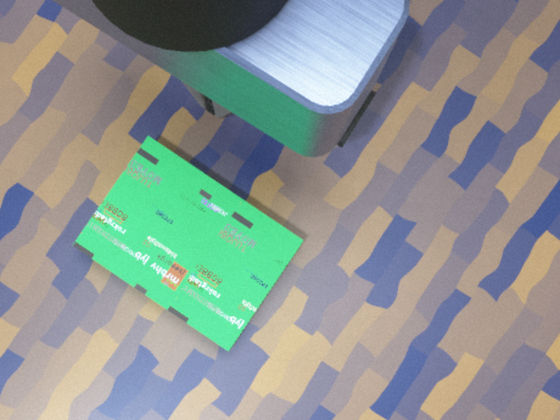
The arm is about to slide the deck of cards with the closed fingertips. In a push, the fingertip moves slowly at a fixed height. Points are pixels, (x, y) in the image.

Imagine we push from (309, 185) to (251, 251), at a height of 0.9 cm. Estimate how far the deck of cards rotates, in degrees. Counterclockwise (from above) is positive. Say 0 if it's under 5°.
-14
